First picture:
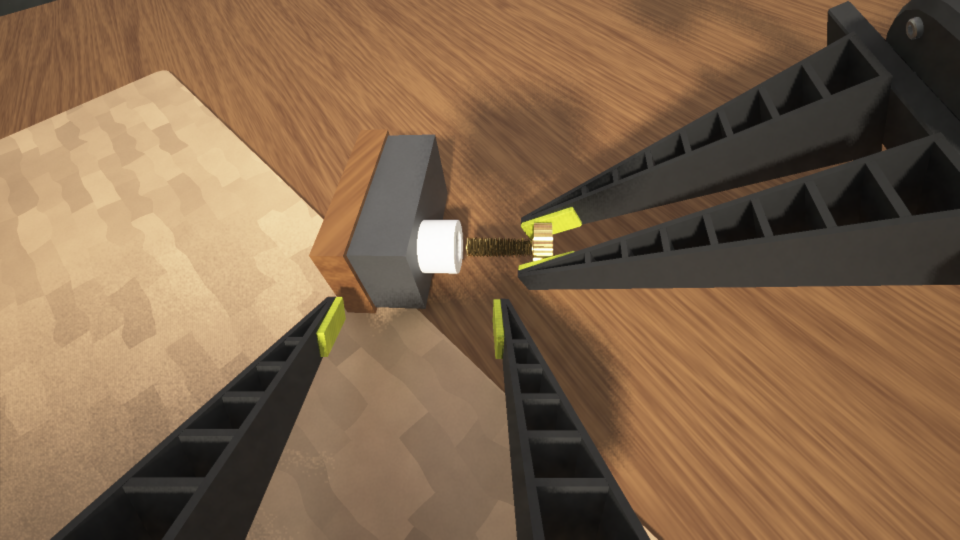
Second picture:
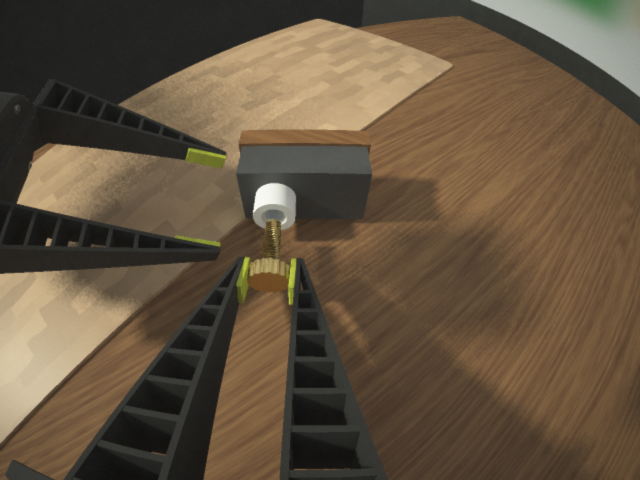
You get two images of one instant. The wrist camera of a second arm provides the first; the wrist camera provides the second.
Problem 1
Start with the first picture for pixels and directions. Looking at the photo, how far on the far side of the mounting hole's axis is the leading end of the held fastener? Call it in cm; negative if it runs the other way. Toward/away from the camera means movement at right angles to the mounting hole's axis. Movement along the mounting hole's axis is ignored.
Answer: 0.00

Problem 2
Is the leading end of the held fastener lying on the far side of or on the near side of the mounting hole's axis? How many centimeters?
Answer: 0.00 cm

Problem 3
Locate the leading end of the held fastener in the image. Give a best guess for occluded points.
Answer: (467, 247)

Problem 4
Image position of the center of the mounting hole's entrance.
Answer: (458, 246)

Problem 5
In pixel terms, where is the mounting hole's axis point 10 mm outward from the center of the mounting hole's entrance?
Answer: (483, 247)

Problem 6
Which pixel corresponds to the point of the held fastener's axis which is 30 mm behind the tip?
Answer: (544, 248)

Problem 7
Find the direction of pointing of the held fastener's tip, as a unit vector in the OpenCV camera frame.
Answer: [-0.99, -0.02, 0.13]

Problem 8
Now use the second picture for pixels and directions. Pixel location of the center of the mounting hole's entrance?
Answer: (274, 217)

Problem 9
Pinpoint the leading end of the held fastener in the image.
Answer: (273, 223)

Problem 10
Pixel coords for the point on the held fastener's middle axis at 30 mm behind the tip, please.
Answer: (269, 277)

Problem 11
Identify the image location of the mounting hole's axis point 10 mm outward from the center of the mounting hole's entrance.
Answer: (272, 234)

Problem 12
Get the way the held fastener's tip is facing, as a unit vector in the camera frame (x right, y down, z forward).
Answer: [-0.02, -0.80, 0.59]

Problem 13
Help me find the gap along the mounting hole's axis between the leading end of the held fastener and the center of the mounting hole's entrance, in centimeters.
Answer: 0.38 cm

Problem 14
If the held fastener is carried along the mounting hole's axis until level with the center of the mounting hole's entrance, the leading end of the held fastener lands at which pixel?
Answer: (274, 217)

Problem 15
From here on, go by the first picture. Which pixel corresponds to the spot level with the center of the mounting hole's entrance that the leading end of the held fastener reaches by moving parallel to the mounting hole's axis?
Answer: (458, 246)
